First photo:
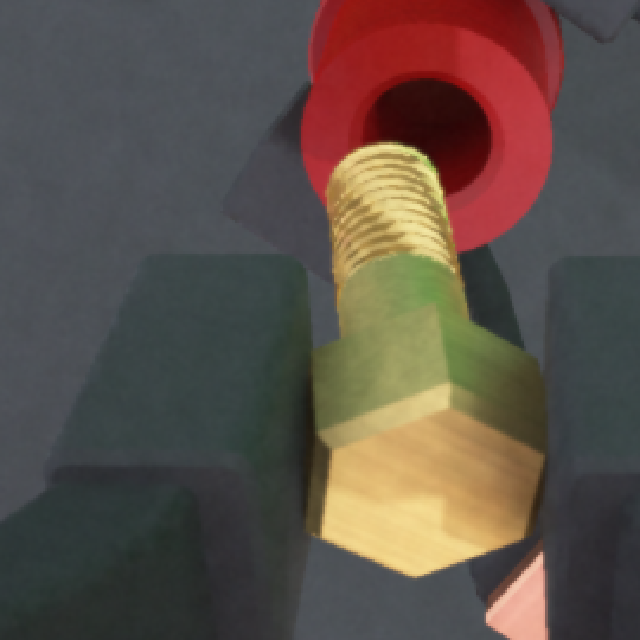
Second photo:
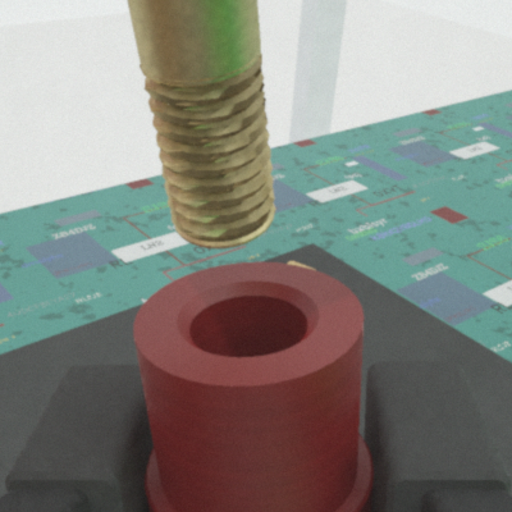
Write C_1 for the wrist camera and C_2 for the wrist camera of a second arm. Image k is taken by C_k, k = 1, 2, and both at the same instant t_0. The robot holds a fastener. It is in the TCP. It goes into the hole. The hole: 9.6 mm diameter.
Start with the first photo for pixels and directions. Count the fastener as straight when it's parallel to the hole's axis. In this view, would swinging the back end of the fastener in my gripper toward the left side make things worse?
No
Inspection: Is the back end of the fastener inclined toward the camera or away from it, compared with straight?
The back end is inclined 6° away from the camera.
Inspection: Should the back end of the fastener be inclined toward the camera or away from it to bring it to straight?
The back end should be inclined 6° toward the camera.
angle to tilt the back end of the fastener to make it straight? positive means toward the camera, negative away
+6°
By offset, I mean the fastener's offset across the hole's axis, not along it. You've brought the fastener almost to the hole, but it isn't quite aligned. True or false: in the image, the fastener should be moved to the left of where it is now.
False
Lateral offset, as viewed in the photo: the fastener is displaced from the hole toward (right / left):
Left
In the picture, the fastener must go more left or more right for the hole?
More right
